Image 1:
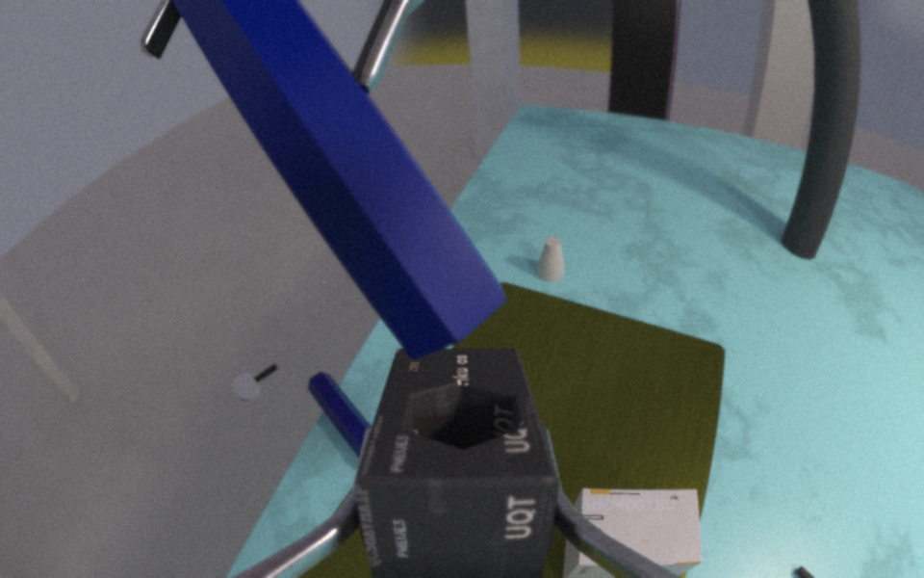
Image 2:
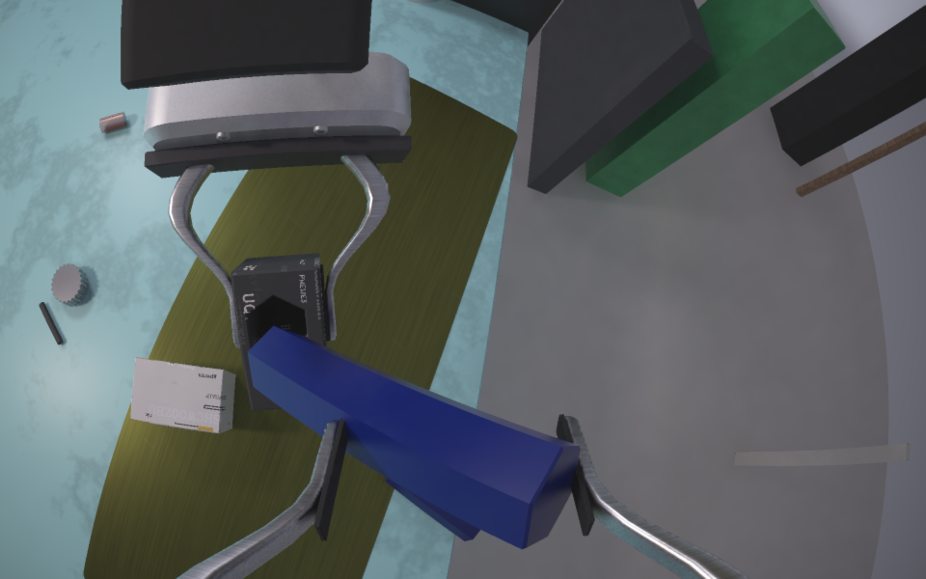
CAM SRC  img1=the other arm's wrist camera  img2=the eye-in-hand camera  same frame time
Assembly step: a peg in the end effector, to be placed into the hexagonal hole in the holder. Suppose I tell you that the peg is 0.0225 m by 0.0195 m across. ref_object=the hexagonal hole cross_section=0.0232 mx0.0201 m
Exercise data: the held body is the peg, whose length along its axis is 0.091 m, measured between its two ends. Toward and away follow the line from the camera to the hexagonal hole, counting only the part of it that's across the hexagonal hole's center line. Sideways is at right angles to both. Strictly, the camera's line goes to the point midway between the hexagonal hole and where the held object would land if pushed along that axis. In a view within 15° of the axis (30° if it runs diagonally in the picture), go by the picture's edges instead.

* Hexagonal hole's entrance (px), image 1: x=462, y=410
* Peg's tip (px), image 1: x=459, y=322
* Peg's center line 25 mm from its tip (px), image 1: x=378, y=207
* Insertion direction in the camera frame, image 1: [0.00, 0.97, 0.26]
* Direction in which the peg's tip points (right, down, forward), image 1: [0.56, 0.81, 0.17]
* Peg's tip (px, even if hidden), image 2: x=277, y=360
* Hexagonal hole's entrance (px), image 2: x=277, y=329
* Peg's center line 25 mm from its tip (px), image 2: x=323, y=387
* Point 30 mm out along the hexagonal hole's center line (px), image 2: x=268, y=361
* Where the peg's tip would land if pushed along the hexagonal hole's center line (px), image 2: x=280, y=343
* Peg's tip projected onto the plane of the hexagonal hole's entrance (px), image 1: x=459, y=397

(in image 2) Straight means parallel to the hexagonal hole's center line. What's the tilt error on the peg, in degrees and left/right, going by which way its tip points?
33° left

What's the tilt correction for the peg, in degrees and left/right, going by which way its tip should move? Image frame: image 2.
33° right

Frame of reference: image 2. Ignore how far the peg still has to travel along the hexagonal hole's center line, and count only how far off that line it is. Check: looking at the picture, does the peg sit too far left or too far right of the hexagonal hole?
Too far right

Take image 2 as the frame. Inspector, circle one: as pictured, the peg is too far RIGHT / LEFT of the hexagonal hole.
Right

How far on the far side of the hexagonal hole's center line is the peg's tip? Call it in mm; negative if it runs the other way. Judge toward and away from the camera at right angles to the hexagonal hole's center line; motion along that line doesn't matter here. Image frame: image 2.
4.5

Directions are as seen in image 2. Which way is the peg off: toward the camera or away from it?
Away from the camera, 4.5 mm.

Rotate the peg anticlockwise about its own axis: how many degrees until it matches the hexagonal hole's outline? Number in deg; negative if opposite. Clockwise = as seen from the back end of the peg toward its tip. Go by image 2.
0

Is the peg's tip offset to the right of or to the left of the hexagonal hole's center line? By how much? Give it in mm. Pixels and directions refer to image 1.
0.6 mm left
